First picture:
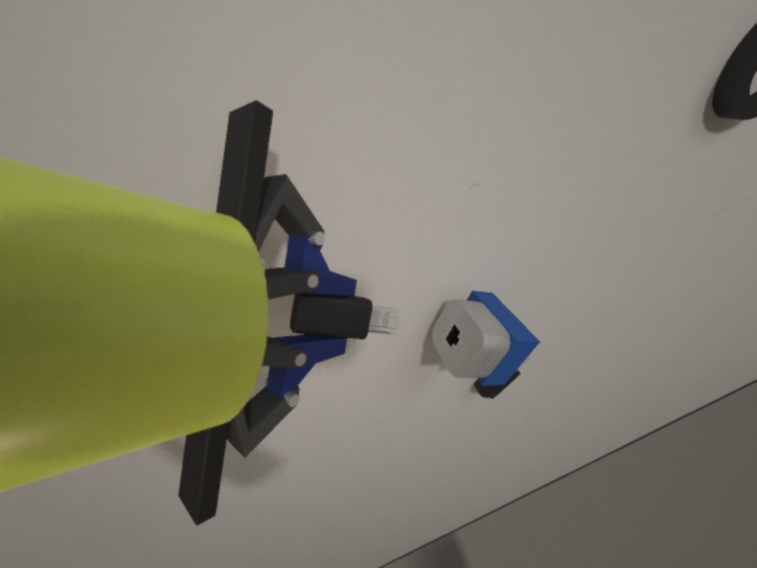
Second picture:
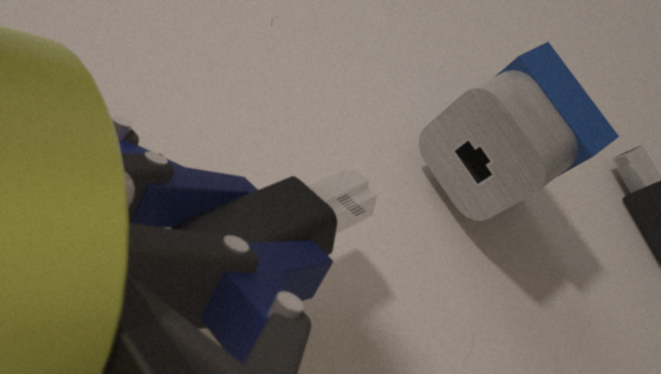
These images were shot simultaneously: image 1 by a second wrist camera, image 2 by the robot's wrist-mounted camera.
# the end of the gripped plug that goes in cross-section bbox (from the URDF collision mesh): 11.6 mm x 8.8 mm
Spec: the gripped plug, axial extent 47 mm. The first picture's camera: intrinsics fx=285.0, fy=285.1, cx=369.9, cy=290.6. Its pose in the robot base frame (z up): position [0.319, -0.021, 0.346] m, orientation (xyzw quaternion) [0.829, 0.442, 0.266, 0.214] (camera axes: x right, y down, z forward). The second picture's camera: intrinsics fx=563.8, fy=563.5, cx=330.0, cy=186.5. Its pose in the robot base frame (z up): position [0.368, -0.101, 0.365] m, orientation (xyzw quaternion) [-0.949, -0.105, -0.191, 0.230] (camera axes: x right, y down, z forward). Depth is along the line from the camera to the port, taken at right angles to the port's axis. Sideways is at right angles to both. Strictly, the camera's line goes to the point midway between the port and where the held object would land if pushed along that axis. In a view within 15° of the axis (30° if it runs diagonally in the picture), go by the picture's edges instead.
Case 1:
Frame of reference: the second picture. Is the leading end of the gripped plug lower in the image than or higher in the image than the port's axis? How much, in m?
higher, 0.009 m

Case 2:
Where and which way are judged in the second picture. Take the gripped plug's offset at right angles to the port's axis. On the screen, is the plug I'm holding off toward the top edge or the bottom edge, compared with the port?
top

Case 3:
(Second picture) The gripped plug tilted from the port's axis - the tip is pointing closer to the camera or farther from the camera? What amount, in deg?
0 degrees

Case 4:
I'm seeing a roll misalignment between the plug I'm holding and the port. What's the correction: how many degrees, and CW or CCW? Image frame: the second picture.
30° CW

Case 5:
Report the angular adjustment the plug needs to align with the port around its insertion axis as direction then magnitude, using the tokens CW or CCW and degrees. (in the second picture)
CW 30

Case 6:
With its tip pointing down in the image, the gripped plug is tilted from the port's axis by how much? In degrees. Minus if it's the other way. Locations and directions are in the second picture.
4
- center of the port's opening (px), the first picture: (452, 335)
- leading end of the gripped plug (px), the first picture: (393, 321)
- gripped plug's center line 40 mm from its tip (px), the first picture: (310, 311)
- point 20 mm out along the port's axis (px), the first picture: (421, 334)
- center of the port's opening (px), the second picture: (473, 162)
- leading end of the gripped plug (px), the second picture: (359, 191)
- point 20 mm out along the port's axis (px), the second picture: (429, 190)
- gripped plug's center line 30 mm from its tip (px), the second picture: (258, 239)
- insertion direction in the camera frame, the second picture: [0.73, -0.39, 0.56]
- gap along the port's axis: 0.040 m
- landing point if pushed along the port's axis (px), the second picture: (457, 136)
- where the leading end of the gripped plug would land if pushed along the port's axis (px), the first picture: (460, 325)

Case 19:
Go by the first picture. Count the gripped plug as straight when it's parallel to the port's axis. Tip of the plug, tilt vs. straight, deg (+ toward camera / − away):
-3°
